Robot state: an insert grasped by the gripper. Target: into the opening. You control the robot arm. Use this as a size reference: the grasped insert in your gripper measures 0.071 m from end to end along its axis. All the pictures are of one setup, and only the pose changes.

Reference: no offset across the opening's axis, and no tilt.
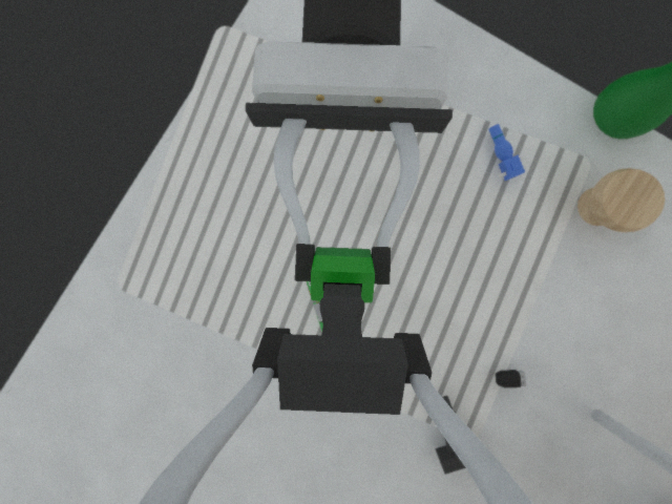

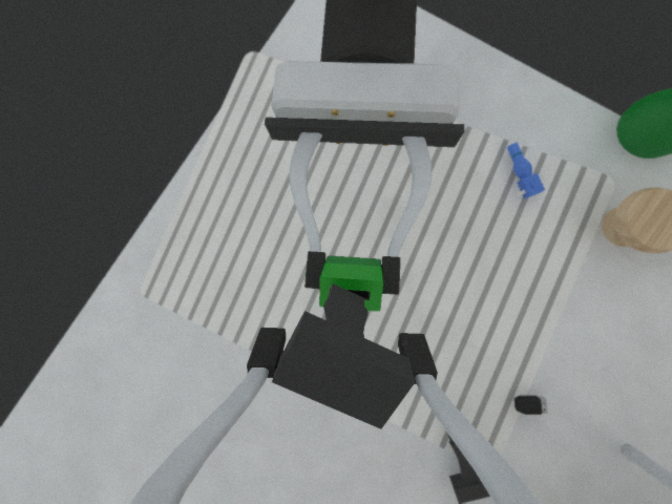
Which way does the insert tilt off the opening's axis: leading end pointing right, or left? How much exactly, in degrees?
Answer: 2.1° left
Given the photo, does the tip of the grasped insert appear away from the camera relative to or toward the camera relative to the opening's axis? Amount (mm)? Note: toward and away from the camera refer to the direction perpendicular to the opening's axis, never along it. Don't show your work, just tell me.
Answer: 0.7 mm toward
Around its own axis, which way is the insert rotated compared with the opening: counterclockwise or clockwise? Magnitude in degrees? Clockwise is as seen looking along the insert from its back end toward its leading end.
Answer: 24.0° clockwise
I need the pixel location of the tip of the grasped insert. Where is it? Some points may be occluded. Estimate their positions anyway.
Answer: [346, 293]

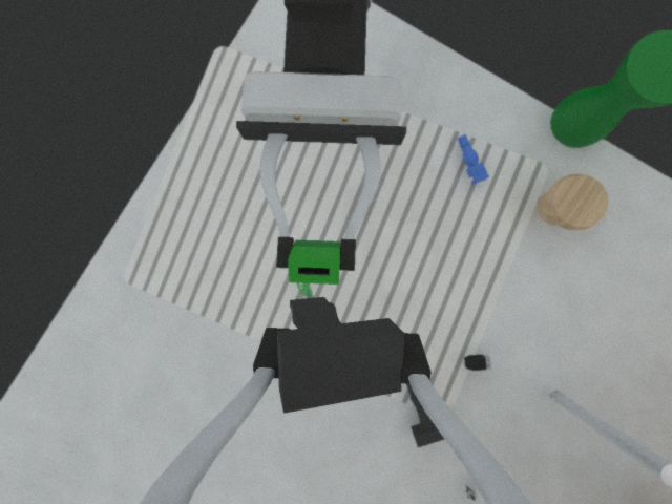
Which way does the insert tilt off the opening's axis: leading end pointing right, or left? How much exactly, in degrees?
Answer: 14.9° left
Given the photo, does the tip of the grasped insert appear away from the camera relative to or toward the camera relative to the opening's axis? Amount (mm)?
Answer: 2.9 mm toward
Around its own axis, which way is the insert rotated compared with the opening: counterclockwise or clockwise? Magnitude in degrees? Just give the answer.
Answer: 0.0°
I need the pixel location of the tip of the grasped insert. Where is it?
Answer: [307, 301]

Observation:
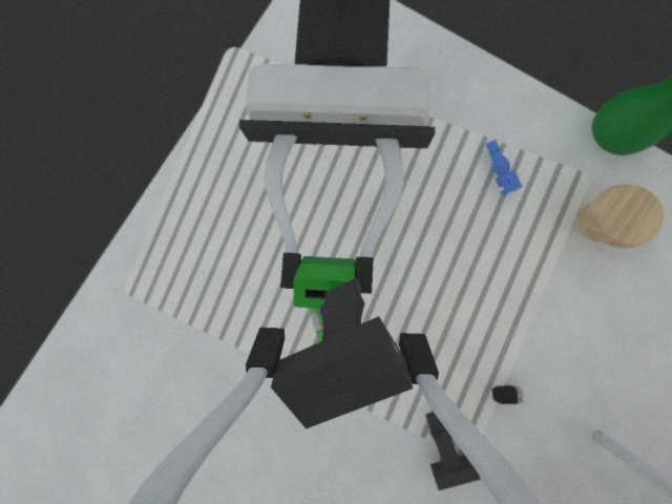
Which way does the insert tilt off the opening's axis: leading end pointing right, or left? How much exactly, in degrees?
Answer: 2.9° left
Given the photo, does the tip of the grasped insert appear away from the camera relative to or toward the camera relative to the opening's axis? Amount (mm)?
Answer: 9.0 mm toward
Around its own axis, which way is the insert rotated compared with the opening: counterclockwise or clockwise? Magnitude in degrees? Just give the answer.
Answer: 31.1° counterclockwise
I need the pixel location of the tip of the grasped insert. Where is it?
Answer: [342, 287]

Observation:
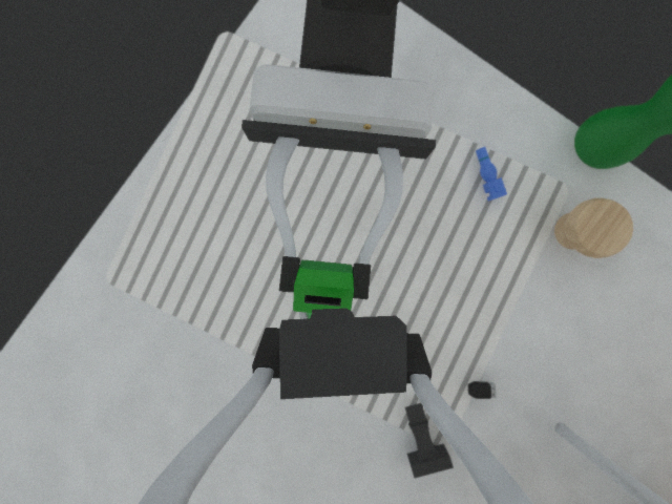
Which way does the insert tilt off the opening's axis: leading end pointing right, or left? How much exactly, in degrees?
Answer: 4.8° left
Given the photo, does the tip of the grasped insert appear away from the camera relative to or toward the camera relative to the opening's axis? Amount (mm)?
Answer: 0.4 mm away
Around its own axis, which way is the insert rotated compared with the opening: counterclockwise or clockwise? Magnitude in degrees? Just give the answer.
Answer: 5.4° counterclockwise
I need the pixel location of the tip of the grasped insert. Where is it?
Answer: [329, 311]

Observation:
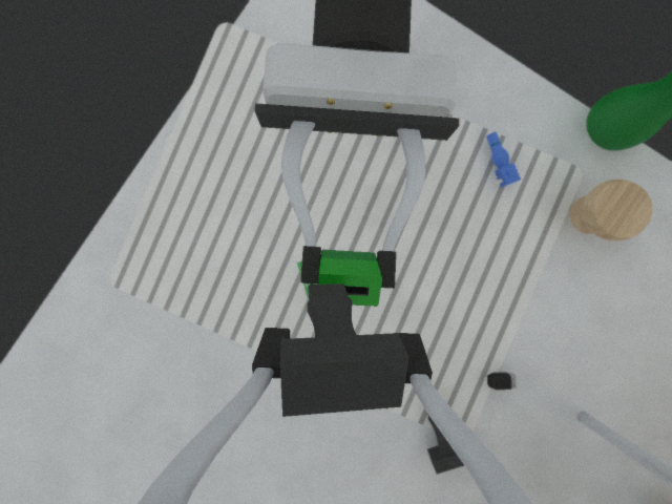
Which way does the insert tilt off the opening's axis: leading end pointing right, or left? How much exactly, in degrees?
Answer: 6.9° left
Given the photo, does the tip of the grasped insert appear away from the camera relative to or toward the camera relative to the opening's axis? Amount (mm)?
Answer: 3.1 mm toward
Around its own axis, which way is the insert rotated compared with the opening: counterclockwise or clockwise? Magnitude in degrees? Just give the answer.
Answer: 2.1° counterclockwise
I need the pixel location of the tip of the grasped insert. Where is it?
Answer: [326, 287]

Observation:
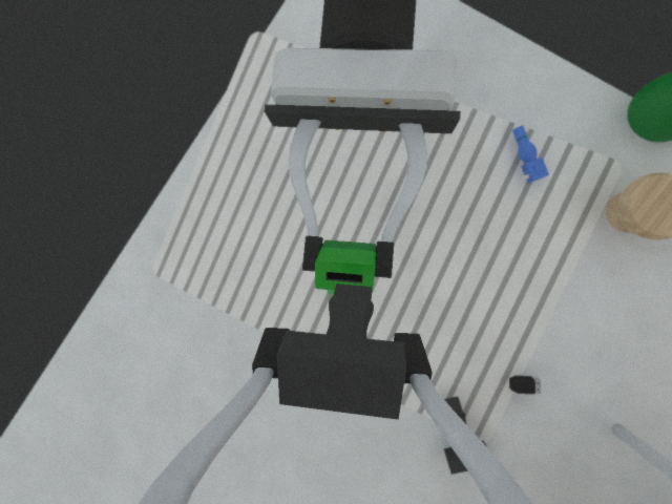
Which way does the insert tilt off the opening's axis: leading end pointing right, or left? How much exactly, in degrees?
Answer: 0.1° left
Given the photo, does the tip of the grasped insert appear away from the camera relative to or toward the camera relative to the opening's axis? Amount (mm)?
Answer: 1.6 mm toward
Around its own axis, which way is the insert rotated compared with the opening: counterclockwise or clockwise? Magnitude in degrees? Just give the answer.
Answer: 0.0°
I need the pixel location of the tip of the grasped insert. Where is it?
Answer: [353, 288]

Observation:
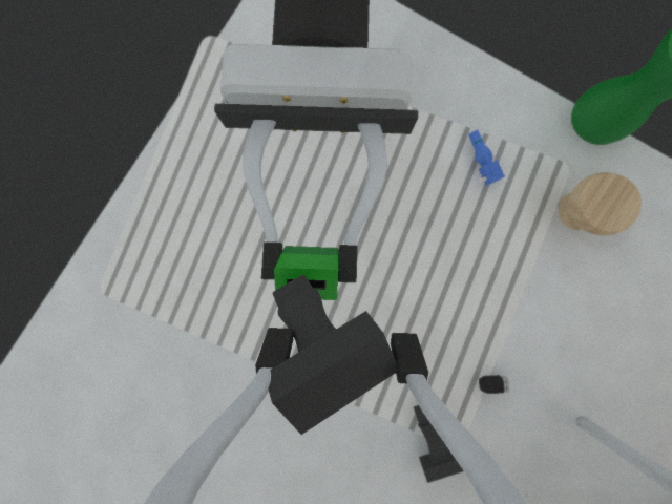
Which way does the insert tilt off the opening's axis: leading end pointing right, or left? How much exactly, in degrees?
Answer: 24.5° left
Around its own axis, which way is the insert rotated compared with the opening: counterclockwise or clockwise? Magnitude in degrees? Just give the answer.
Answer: 24.8° counterclockwise
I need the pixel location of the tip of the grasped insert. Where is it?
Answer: [289, 285]
